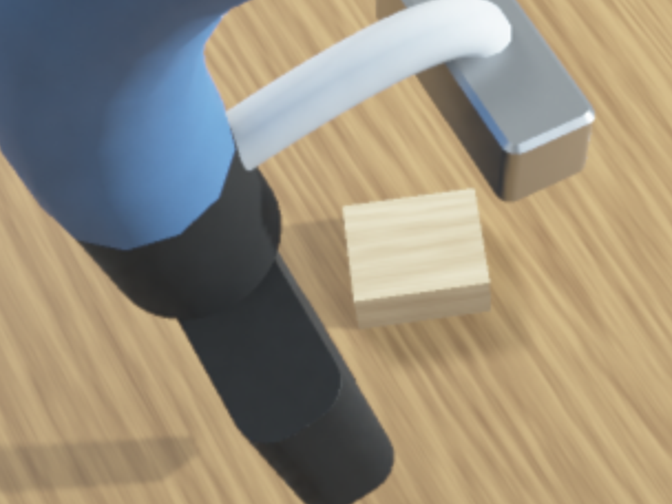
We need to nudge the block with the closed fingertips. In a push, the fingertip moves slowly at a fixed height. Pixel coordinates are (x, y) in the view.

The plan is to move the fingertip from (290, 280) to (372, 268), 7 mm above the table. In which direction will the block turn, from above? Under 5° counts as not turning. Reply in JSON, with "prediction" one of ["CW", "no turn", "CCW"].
{"prediction": "no turn"}
